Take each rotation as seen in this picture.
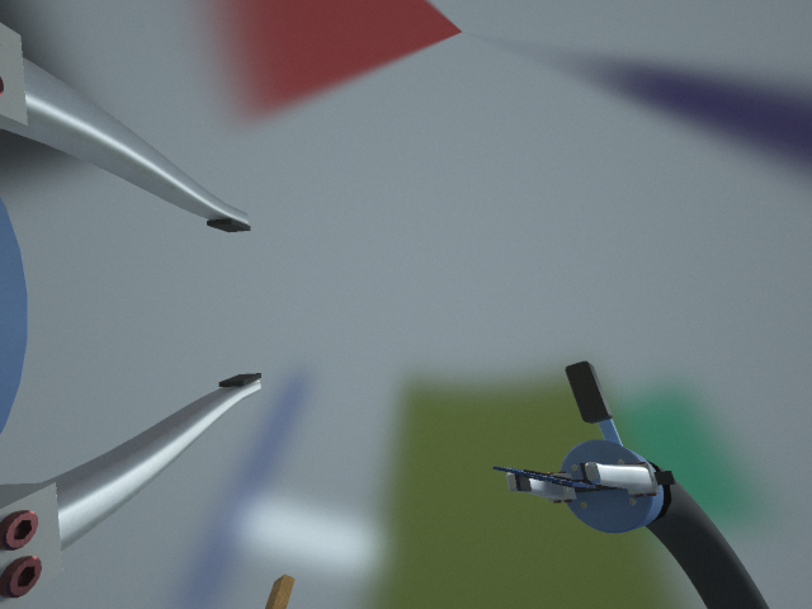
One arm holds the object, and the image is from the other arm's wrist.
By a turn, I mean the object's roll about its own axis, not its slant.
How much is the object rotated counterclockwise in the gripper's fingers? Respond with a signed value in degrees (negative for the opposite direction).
-16.9
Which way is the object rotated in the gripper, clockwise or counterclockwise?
clockwise
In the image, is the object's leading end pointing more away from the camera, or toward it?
toward
